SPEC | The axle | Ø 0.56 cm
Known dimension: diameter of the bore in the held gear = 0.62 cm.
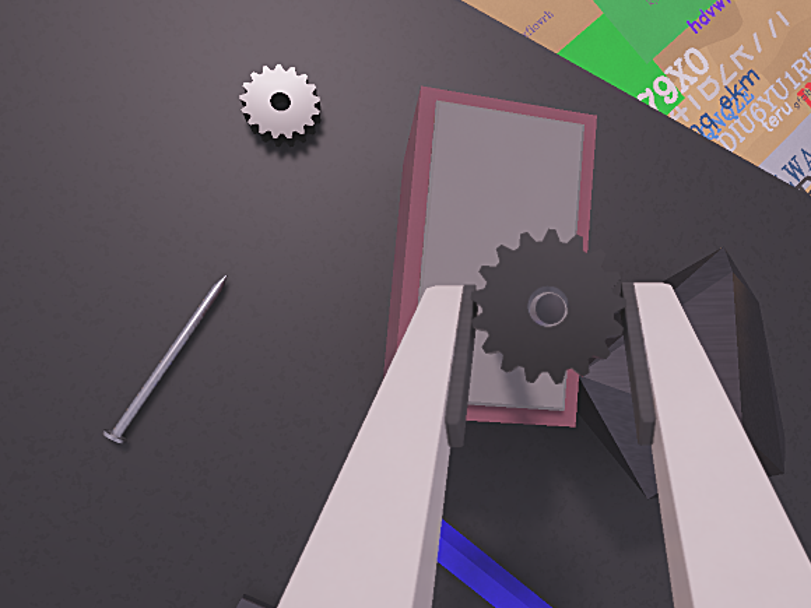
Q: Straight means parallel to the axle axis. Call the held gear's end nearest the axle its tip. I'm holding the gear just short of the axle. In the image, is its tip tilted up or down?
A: Down
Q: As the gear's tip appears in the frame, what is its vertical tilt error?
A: Tip tilted down
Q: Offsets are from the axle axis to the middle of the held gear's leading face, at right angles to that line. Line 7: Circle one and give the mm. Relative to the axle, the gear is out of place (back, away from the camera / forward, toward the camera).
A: Forward, toward the camera, 3.2 mm
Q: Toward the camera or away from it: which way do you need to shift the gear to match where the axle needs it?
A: Away
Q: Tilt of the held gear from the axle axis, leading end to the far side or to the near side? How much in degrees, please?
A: Far side, 14 degrees
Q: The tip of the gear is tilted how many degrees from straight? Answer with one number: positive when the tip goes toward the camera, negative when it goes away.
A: -14°
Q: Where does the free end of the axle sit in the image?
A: (550, 308)
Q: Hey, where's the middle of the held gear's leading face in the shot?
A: (548, 310)
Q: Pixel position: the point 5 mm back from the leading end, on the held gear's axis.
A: (548, 308)
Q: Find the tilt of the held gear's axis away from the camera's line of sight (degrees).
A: 5 degrees
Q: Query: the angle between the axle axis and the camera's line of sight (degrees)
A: 16 degrees
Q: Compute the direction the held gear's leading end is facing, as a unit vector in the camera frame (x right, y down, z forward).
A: [0.01, 0.07, 1.00]
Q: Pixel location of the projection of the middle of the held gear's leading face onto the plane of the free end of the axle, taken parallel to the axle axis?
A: (534, 315)
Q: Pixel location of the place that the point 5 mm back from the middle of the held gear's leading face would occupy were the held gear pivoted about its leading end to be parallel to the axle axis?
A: (556, 308)
